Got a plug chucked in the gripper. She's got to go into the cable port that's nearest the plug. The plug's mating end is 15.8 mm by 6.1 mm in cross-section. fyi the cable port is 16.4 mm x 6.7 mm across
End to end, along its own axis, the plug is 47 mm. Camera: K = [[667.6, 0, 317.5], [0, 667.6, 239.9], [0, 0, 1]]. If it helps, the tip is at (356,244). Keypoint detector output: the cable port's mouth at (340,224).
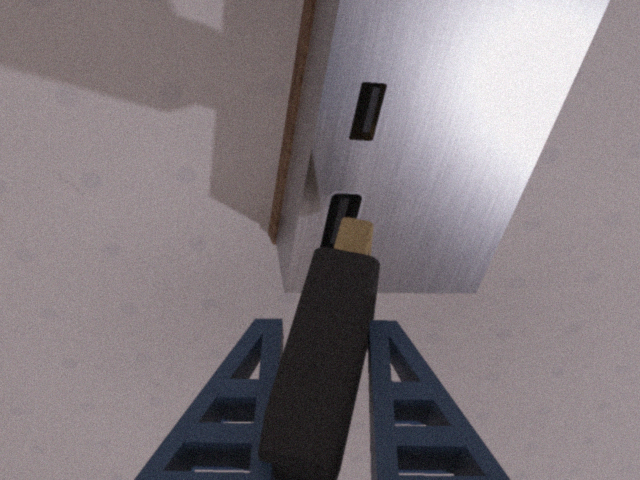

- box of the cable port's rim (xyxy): [318, 192, 363, 252]
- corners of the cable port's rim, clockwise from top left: (331,192), (363,194), (347,252), (318,252)
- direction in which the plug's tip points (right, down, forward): [0.23, -0.77, 0.60]
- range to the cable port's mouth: 14.2 cm
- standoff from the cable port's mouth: 12.1 mm
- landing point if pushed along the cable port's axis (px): (344,205)
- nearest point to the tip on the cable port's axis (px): (351,263)
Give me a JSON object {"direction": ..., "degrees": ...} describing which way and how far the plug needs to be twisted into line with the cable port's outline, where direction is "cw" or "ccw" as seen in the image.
{"direction": "cw", "degrees": 9.6}
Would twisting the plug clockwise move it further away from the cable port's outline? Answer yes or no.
No
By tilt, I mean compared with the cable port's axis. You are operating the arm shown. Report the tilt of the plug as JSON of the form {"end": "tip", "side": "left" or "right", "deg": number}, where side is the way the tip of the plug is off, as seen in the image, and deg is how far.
{"end": "tip", "side": "right", "deg": 24.2}
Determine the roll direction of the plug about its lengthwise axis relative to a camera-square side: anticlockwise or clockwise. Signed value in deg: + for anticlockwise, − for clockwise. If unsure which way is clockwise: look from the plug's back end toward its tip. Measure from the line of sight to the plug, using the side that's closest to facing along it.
6.7
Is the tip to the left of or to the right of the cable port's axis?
right
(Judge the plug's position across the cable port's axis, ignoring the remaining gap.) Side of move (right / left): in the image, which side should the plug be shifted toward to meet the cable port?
Left
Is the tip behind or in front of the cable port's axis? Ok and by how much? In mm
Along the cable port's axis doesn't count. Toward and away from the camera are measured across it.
in front, 4.6 mm
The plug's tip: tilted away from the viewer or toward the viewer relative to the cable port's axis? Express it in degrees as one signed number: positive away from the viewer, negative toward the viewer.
-4.5
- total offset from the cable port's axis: 5.0 mm
